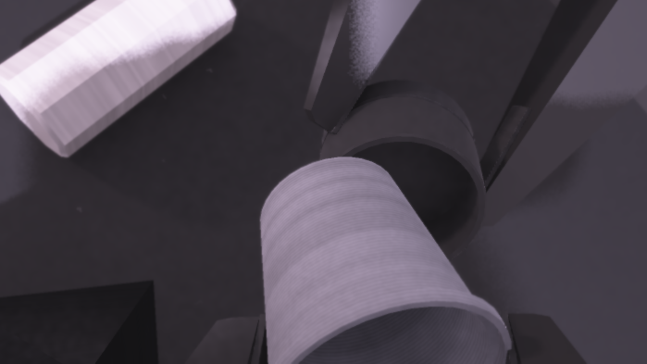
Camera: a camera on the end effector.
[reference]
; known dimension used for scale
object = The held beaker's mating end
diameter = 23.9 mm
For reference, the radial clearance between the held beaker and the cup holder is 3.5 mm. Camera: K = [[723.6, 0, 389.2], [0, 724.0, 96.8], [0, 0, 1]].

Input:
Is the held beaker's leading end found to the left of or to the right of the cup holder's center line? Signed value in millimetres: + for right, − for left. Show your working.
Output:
Leading end at [330, 212], cup holder at [400, 208]
Gap along the axis ≈ 16.0 mm
Pushed straight in, it lands at [335, 160]
Its miss has a component of 66.0 px left
Scale that way ≈ 5.18 px/mm
Offset = 66.0 / 5.18 = 12.7 mm
=> -12.7

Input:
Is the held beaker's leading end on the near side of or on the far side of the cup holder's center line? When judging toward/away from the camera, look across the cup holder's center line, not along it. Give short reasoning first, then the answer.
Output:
Leading end at [330, 212], cup holder at [400, 208]
Gap along the axis ≈ 16.0 mm
Pushed straight in, it lands at [335, 160]
Its miss has a component of 47.1 px to the near side
Scale that way ≈ 4.28 px/mm
Offset = 47.1 / 4.28 = 11.0 mm
=> Near side

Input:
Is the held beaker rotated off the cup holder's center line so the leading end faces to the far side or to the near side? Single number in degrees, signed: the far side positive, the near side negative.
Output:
-8

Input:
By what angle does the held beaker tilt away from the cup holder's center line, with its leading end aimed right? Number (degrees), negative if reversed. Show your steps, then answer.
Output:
Leading end at [330, 212]
30 mm back along its center line: [381, 361]
If it were straight, that would be at [317, 349]
The difference has a component of 64.0 px right
At about 7.39 px/mm, that's 64.0 / 7.39 = 8.7 mm
Its tail end leans asin(8.7 / 30) = 17° that way, so its leading end points left
=> -17

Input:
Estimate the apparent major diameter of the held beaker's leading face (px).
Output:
141

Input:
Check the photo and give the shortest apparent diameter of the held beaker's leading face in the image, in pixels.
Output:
98

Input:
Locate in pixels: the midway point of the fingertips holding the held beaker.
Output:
[383, 329]

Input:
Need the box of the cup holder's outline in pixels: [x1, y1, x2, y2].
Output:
[322, 141, 479, 269]

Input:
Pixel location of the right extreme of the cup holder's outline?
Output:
[478, 209]

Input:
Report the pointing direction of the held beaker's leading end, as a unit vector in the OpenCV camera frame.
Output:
[-0.30, -0.56, 0.77]

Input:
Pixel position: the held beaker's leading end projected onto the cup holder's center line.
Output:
[403, 263]
